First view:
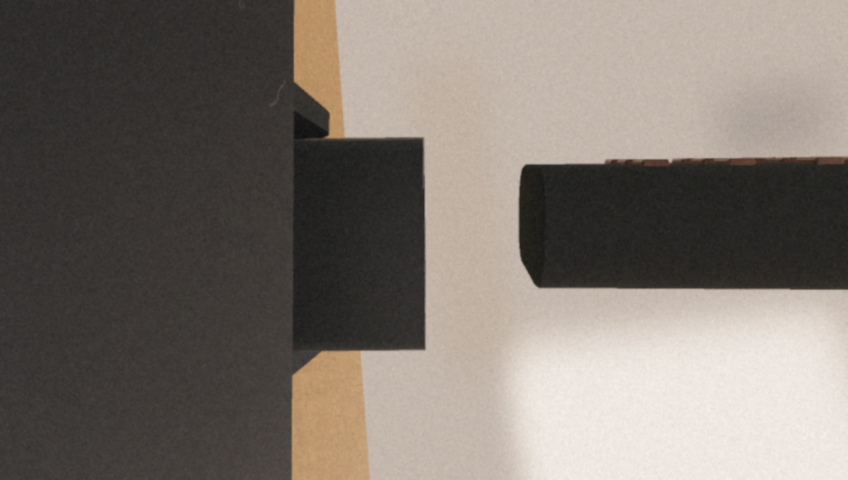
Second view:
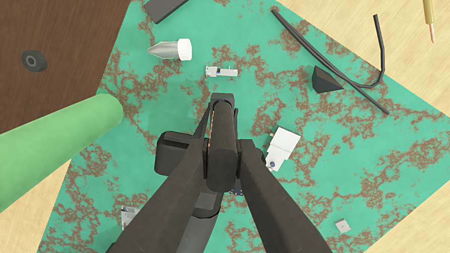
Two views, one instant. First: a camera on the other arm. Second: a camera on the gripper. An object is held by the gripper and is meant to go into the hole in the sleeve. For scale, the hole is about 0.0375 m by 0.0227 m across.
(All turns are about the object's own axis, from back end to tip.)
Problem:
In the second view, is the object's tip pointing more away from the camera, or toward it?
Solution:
away
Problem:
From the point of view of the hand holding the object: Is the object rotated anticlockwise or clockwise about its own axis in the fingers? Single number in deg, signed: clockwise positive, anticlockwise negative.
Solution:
4.6
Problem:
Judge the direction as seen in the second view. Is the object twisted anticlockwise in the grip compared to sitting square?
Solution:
no
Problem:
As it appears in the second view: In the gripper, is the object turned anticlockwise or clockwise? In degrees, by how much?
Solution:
4.6° clockwise
